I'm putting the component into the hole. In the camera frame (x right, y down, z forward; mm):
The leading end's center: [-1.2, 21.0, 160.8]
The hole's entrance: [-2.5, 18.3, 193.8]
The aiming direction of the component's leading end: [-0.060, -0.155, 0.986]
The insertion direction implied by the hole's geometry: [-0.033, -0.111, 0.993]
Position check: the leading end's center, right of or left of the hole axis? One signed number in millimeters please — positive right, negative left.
0
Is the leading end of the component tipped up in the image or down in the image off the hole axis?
Up
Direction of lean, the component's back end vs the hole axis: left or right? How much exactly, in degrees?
Right, 1.6 deg
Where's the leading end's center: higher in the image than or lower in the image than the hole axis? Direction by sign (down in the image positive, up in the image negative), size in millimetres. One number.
-1
